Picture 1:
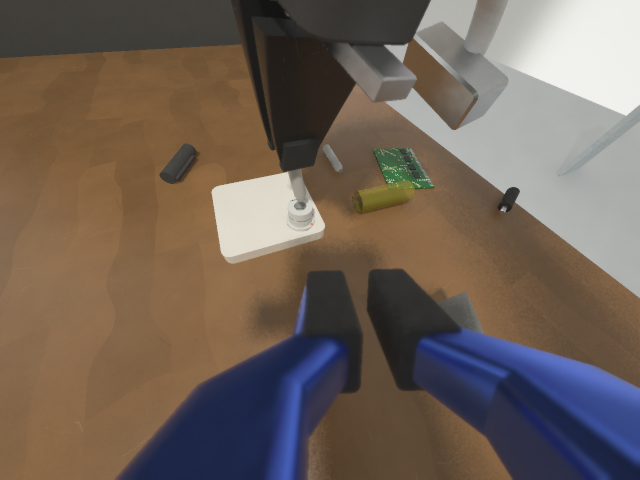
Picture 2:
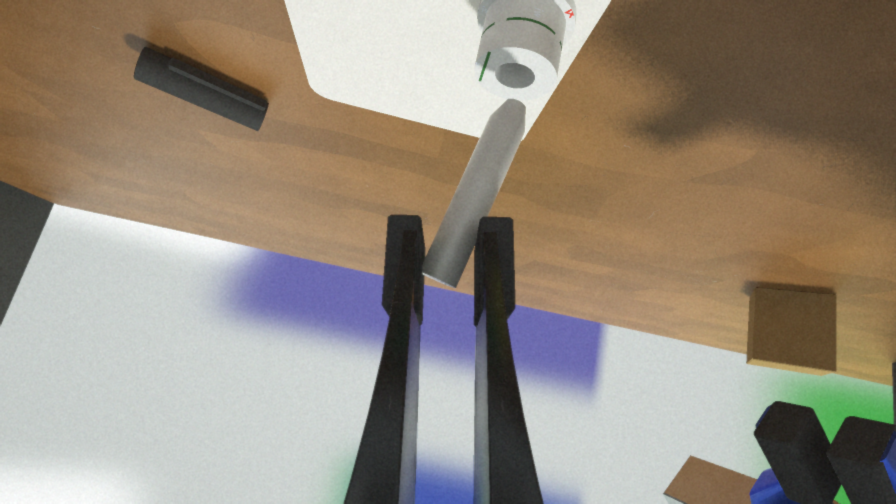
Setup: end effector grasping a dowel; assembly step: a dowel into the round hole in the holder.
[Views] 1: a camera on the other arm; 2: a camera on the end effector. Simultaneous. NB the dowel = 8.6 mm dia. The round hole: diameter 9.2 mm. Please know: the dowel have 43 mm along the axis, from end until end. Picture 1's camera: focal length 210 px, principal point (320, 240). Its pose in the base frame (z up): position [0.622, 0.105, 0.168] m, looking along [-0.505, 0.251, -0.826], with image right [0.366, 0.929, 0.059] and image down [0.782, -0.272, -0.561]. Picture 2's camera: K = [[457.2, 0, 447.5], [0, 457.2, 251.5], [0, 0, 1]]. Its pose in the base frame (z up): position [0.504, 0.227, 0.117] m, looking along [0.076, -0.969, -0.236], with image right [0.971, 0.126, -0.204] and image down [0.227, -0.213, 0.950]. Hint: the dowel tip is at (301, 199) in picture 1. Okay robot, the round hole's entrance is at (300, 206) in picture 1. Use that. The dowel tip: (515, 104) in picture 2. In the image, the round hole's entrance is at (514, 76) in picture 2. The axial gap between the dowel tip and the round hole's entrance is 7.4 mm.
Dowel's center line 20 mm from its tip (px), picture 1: (295, 174)
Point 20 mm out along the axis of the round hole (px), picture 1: (299, 185)
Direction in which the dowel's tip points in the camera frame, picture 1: [0.13, 0.67, 0.73]
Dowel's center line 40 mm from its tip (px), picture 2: (442, 268)
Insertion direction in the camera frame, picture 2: [0.20, -0.95, 0.24]
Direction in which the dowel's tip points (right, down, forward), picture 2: [0.41, -0.91, 0.12]
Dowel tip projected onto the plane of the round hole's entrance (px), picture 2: (521, 76)
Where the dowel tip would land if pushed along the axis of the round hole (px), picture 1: (301, 207)
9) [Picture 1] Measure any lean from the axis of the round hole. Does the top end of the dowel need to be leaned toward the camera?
Yes
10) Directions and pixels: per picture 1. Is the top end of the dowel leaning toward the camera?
No
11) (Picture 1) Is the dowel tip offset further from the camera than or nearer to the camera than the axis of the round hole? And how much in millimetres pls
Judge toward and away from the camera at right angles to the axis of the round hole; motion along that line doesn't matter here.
Nearer, 1.1 mm
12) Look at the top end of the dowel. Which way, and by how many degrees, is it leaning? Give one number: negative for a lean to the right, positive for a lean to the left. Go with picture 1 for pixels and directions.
+10°
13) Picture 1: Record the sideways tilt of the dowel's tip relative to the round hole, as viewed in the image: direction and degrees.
Right, 10°
